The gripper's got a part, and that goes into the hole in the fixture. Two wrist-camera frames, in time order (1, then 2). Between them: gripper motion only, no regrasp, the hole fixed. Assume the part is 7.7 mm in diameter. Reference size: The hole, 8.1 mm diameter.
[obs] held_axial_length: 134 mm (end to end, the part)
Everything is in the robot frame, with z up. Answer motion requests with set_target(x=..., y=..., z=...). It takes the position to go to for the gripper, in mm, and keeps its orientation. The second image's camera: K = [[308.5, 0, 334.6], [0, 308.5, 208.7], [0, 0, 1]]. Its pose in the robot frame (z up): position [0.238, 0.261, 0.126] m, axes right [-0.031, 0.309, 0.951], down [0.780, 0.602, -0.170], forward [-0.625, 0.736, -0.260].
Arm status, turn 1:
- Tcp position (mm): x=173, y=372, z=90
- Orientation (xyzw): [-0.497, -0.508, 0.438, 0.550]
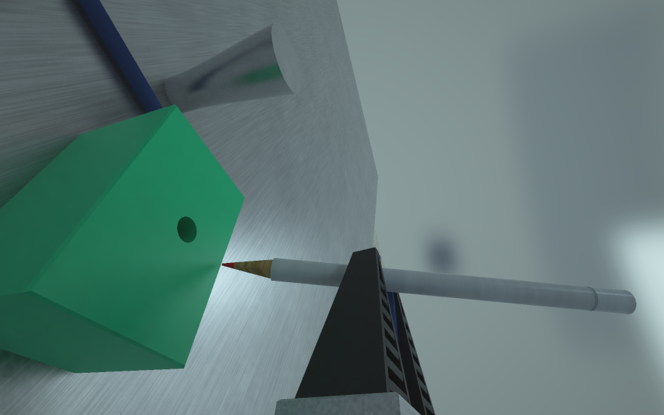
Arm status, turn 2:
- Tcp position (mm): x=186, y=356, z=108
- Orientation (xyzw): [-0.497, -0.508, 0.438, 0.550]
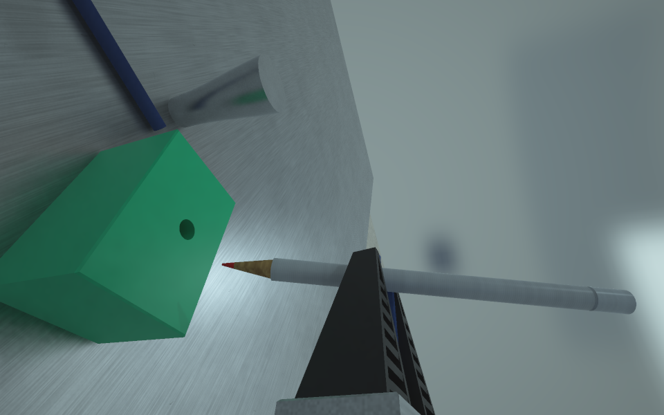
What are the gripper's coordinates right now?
x=186, y=356, z=108
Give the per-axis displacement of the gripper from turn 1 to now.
x=13, y=-16, z=18
